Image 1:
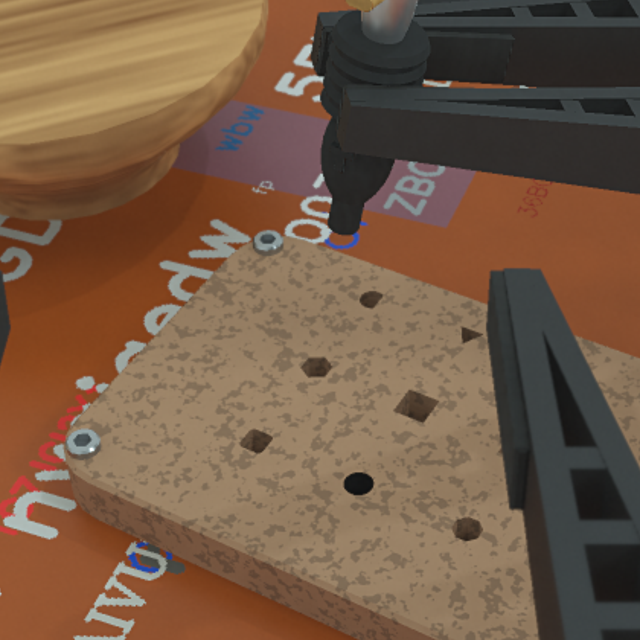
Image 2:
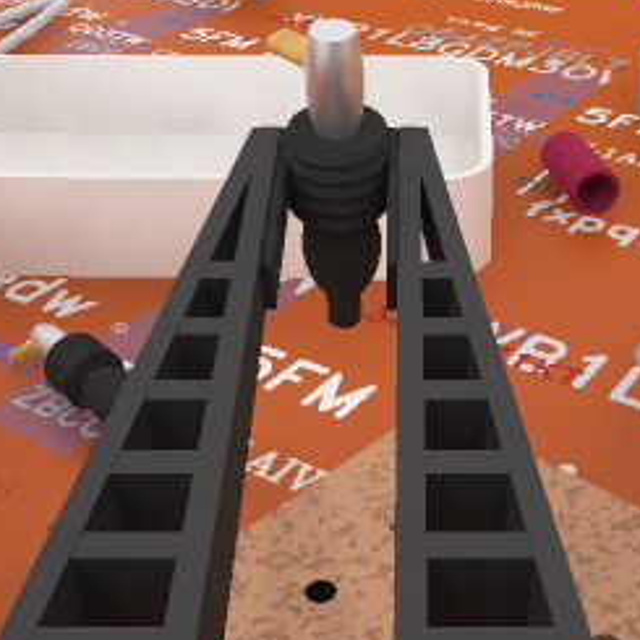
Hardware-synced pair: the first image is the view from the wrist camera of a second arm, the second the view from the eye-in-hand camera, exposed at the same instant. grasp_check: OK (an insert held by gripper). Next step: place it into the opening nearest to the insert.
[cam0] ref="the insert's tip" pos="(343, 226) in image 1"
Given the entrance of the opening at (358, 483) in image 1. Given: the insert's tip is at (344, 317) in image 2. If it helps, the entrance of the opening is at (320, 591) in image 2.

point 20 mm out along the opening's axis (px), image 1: (354, 397)
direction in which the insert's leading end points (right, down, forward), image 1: [-0.16, 0.74, 0.65]
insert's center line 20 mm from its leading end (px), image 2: (339, 202)
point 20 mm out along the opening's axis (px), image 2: (314, 488)
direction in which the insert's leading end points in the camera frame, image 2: [0.00, 0.80, 0.60]
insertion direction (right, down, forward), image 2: [0.01, 0.91, 0.42]
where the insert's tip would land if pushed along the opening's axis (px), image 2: (355, 593)
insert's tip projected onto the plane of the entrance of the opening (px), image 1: (354, 458)
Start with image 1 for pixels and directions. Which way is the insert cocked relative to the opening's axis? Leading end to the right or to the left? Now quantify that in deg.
12° left
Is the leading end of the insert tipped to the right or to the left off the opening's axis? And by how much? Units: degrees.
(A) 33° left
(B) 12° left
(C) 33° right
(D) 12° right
B
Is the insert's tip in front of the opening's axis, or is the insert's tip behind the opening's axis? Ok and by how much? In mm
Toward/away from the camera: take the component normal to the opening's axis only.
5 mm behind
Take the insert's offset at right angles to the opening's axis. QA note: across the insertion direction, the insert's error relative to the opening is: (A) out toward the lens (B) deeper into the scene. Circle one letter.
B
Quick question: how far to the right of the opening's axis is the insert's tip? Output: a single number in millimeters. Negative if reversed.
0
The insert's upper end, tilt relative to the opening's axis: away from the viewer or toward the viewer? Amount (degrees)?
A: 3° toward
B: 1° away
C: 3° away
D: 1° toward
C
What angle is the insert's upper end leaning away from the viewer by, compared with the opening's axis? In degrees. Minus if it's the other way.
3
